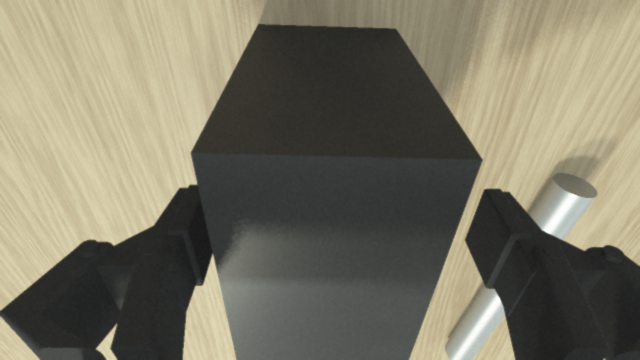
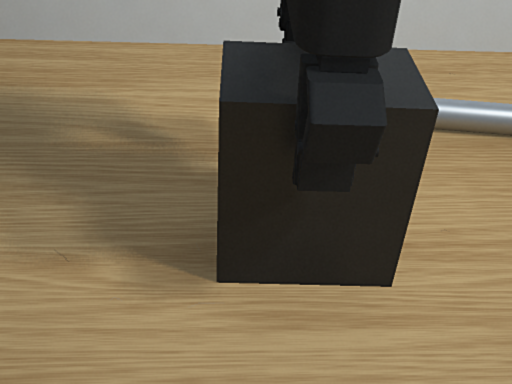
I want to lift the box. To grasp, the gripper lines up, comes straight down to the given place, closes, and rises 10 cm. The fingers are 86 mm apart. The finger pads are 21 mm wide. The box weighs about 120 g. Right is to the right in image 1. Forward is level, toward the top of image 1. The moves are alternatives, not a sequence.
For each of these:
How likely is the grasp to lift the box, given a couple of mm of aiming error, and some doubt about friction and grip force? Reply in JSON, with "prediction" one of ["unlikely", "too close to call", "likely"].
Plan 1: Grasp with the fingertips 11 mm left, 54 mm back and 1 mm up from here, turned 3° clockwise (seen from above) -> {"prediction": "too close to call"}
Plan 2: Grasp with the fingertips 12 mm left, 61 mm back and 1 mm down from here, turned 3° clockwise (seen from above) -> {"prediction": "unlikely"}
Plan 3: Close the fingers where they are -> {"prediction": "likely"}
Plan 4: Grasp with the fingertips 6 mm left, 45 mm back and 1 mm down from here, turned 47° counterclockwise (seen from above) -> {"prediction": "unlikely"}
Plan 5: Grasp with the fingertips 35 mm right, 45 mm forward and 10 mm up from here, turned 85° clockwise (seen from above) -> {"prediction": "unlikely"}
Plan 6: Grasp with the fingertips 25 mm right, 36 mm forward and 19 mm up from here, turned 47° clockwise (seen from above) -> {"prediction": "unlikely"}
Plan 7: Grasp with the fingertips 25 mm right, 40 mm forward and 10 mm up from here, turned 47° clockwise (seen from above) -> {"prediction": "unlikely"}
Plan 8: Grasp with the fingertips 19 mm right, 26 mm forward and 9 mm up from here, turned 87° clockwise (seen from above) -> {"prediction": "unlikely"}
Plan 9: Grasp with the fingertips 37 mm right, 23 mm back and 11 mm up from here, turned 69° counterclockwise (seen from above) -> {"prediction": "unlikely"}
